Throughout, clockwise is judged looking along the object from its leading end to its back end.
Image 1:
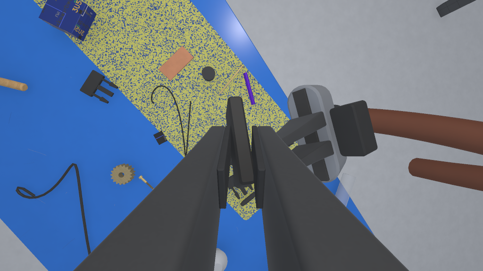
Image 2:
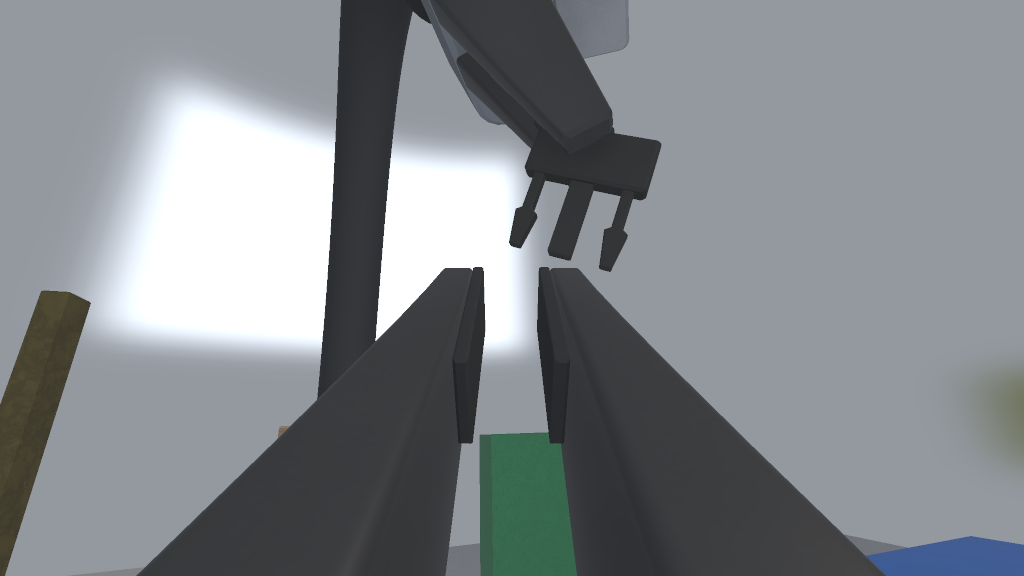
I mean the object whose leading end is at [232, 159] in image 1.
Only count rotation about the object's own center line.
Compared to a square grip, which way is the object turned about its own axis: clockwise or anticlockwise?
Clockwise
